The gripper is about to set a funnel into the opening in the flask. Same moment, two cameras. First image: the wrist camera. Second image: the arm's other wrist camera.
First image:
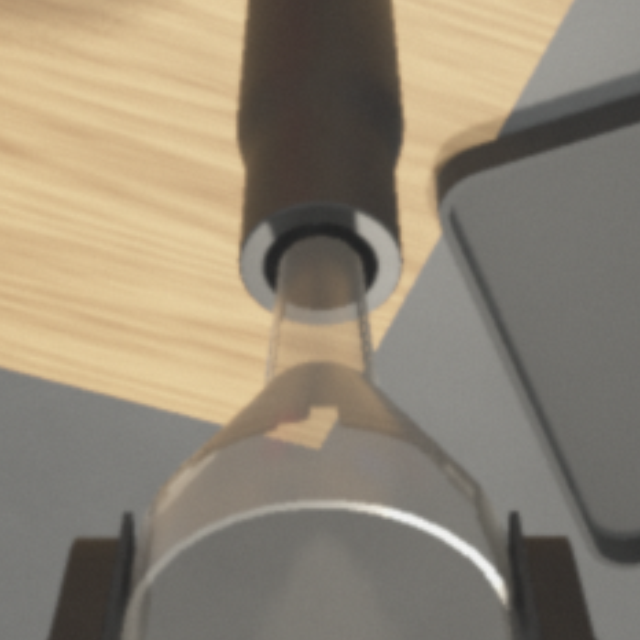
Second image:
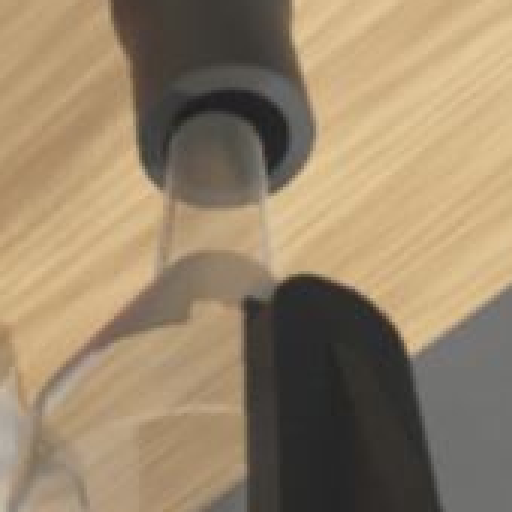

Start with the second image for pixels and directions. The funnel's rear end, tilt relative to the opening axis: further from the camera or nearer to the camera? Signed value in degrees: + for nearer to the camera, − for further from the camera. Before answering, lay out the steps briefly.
Tip at [215, 151]
50 mm back along its center line: [216, 481]
If it were straight, that would be at [272, 497]
The difference has a component of 22.9 px nearer to the camera
At about 7.37 px/mm, that's 22.9 / 7.37 = 3.1 mm
Its rear end leans asin(3.1 / 50) = 4° that way, so its tip points further from the camera
=> +4
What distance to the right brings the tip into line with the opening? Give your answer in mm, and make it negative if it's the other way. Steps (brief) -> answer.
Tip at [215, 151], opening at [227, 141]
Gap along the axis ≈ 2.8 mm
Pushed straight in, it lands at [213, 136]
Its miss has a component of 12.9 px to the left
Scale that way ≈ 8.03 px/mm
Offset = 12.9 / 8.03 = 1.6 mm
=> +1.6
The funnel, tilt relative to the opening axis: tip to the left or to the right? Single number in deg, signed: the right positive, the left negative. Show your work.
Tip at [215, 151]
50 mm back along its center line: [216, 481]
If it were straight, that would be at [272, 497]
The difference has a component of 51.9 px to the left
At about 10.96 px/mm, that's 51.9 / 10.96 = 4.7 mm
Its rear end leans asin(4.7 / 50) = 5° that way, so its tip points to the right
=> +5
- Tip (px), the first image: [320, 271]
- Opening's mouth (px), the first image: [320, 267]
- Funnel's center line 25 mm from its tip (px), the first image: [321, 399]
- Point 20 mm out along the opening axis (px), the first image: [320, 378]
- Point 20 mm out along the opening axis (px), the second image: [246, 253]
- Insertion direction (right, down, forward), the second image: [-0.10, -0.47, 0.88]
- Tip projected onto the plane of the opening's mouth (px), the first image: [320, 256]
